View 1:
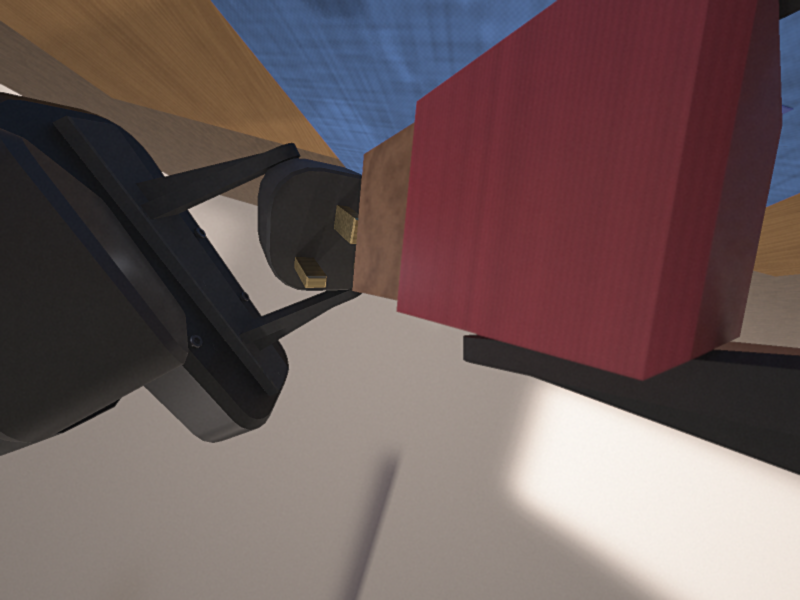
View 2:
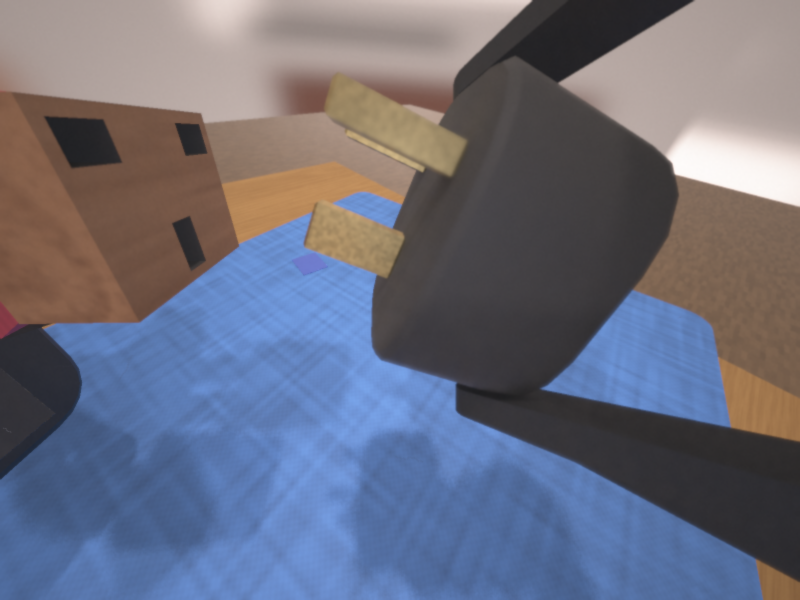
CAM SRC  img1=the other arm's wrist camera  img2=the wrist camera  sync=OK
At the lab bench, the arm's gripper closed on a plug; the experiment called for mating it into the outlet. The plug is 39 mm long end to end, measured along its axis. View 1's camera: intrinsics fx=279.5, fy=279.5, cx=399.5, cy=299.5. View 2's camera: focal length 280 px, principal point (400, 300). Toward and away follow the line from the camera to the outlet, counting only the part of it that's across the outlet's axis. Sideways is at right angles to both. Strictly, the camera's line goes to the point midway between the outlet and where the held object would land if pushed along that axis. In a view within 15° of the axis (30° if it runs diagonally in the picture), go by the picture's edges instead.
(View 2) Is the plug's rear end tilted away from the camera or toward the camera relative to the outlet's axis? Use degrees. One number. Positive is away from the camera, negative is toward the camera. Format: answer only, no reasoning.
4

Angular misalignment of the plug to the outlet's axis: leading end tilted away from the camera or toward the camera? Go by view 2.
Toward

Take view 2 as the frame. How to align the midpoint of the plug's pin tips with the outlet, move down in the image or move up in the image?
Down

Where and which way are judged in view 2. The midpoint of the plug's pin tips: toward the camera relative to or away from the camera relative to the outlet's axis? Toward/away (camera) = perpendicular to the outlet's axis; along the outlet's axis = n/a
Toward

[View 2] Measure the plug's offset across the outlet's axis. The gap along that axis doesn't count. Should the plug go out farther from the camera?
Yes

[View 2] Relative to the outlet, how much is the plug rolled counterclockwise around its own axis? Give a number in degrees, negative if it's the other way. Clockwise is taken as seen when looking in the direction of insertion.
-5

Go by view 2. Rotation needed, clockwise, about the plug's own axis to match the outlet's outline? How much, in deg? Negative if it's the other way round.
-5
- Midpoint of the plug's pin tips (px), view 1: (354, 255)
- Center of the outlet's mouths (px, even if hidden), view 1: (419, 236)
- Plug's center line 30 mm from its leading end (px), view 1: (325, 226)
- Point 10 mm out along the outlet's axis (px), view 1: (396, 238)
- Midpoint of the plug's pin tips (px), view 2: (323, 178)
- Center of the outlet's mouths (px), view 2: (174, 202)
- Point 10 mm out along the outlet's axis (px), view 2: (233, 203)
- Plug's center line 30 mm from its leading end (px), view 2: (481, 247)
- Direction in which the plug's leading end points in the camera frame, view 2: [-0.92, -0.32, -0.24]
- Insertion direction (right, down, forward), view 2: [-1.00, 0.01, -0.05]
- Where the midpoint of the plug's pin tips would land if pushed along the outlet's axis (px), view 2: (147, 176)
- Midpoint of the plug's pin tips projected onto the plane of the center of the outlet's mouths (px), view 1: (405, 254)

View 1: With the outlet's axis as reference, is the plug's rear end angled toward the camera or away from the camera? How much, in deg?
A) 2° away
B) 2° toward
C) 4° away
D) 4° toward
C
